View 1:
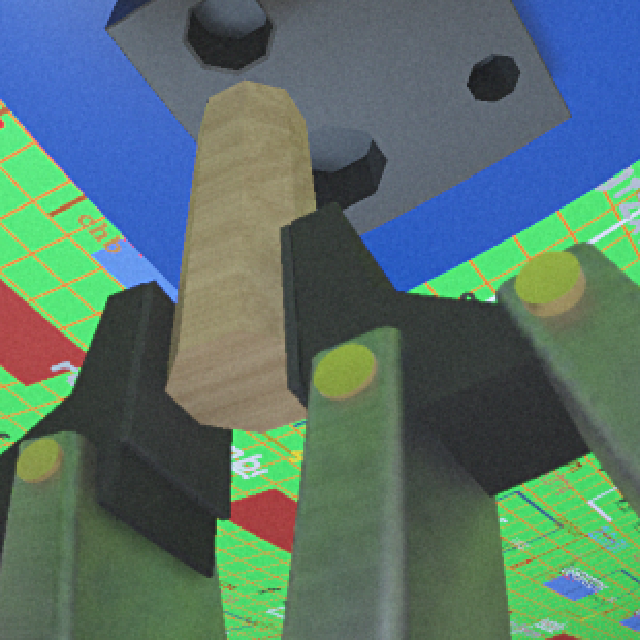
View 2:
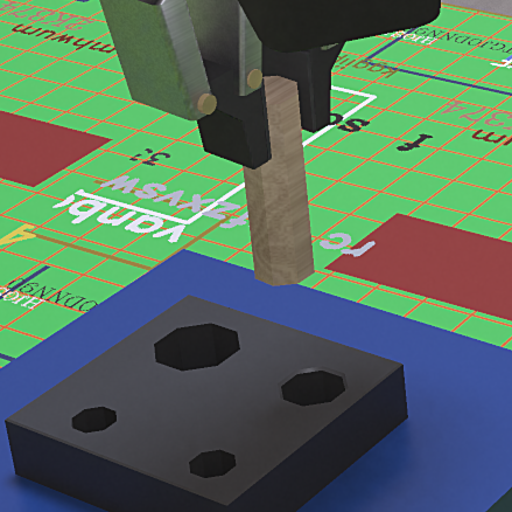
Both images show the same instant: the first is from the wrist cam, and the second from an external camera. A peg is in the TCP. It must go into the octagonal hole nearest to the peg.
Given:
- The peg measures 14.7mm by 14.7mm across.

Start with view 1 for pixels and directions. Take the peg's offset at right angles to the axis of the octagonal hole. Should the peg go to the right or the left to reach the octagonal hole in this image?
The left
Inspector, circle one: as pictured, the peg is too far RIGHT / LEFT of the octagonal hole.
Right
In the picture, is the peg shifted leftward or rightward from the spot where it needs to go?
It's shifted rightward.
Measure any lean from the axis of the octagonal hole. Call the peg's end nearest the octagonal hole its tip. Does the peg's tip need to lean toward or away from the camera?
It needs to lean toward the camera.
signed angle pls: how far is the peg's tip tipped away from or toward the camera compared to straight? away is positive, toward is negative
+3°
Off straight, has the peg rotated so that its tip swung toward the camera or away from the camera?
Away from the camera
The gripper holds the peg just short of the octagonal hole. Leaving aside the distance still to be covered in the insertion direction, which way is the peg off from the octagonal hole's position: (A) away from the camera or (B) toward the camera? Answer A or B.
B
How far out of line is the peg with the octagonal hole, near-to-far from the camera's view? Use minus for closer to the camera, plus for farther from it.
-3 mm
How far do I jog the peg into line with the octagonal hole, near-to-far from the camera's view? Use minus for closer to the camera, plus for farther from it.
+3 mm
